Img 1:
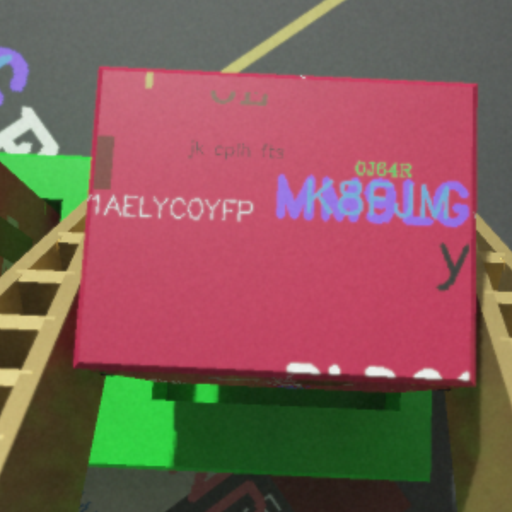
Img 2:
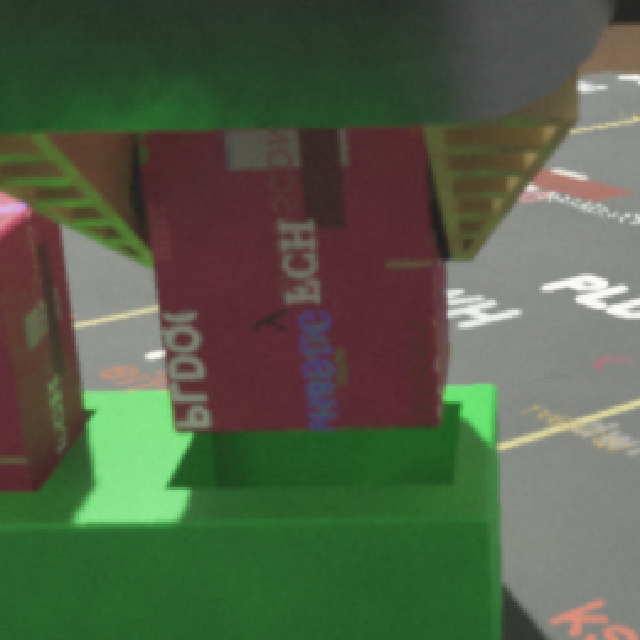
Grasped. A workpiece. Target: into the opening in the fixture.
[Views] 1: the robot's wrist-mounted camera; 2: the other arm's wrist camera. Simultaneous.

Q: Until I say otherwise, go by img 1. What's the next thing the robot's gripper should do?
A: It's lined up and straight, so push it straight in.
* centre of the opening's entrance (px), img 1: (280, 305)
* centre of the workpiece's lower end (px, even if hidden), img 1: (281, 293)
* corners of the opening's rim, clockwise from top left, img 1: (165, 203), (404, 215), (400, 411), (151, 399)
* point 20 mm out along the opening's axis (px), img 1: (281, 290)
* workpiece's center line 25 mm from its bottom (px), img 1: (281, 270)
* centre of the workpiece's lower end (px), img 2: (320, 394)
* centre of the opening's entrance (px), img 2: (322, 442)
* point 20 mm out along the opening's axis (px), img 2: (313, 322)
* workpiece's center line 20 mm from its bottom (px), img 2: (309, 271)
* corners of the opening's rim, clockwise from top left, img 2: (208, 406), (463, 401), (453, 484), (163, 489)
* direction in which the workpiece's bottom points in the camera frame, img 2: [0.02, 0.92, 0.39]
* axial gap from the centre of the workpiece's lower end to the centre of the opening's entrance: 7.7 mm
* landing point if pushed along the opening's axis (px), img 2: (323, 440)
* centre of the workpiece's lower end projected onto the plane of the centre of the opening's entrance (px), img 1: (280, 299)

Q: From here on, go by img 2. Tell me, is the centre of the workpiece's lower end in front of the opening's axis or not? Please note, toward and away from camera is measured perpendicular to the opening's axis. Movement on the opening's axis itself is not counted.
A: no

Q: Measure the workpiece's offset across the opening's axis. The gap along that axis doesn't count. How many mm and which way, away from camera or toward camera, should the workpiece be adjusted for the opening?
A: 1.1 mm toward the camera.
